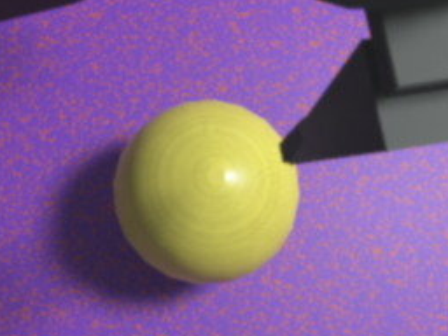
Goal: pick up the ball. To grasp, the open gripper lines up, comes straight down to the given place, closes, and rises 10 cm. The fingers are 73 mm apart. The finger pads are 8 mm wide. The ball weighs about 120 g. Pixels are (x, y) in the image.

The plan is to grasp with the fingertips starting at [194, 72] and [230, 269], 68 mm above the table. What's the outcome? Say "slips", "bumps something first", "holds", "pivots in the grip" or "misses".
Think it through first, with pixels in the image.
Way in: clear.
The fingers overlap it by 4 mm from their tips.
They meet a corner or a slope.
That's too steep for friction to hold.
Answer: slips
